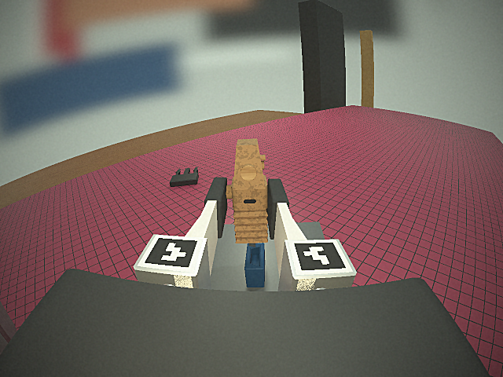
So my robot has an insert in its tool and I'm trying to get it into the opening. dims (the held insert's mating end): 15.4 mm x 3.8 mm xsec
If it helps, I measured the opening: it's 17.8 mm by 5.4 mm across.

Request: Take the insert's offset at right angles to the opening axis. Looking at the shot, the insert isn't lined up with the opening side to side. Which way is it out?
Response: Left

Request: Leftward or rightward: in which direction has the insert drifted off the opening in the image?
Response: Leftward

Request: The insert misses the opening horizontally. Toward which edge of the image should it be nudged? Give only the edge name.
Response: right

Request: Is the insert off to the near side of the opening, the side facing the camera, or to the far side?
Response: far

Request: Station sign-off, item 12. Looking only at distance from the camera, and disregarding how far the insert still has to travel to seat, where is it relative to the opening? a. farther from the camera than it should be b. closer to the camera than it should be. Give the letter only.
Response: a

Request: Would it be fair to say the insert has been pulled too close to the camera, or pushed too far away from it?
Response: pushed

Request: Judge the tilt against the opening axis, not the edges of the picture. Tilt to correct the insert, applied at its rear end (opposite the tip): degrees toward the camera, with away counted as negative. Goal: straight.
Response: 3.4°

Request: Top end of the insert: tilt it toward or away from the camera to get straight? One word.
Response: toward

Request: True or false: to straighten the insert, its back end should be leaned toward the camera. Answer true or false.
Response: true
